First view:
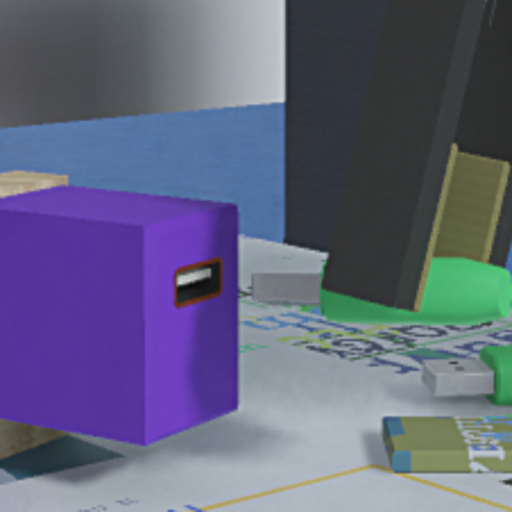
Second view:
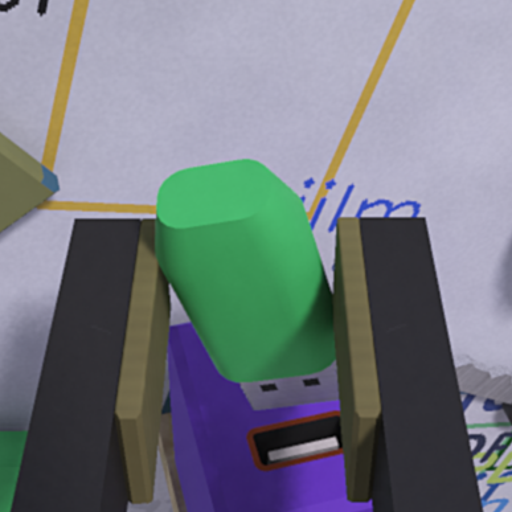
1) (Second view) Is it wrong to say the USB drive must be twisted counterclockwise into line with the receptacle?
No
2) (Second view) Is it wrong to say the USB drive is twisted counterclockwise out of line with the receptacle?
Yes
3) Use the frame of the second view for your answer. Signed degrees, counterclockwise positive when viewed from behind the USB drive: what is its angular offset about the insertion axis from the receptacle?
-15
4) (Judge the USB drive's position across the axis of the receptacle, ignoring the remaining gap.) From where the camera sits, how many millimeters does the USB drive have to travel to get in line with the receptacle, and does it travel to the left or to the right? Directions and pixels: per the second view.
1 mm, to the right
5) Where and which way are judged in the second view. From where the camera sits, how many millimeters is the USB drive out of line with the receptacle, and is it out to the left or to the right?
1 mm, to the left
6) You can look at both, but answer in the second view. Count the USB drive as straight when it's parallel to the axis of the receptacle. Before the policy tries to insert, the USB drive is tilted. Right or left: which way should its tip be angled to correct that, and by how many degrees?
Left, 14 degrees
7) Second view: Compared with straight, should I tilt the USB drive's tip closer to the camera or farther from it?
Closer to the camera.
